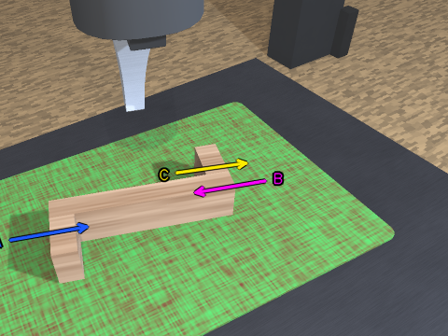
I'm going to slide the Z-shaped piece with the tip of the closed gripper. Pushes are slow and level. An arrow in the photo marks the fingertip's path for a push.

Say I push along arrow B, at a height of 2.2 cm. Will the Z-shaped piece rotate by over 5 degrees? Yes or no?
No

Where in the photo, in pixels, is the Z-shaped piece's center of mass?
(143, 208)

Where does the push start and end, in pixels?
From (264, 181) to (195, 192)
